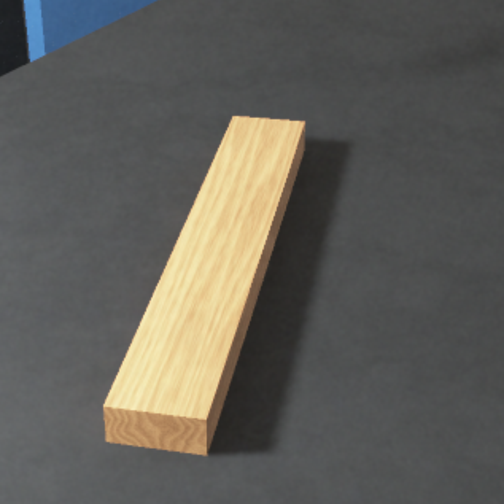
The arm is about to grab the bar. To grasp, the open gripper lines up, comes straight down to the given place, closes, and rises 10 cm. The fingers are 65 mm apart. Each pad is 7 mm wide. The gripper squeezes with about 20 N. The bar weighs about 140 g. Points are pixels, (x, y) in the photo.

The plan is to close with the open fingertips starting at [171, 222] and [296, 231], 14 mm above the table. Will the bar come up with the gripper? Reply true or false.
true
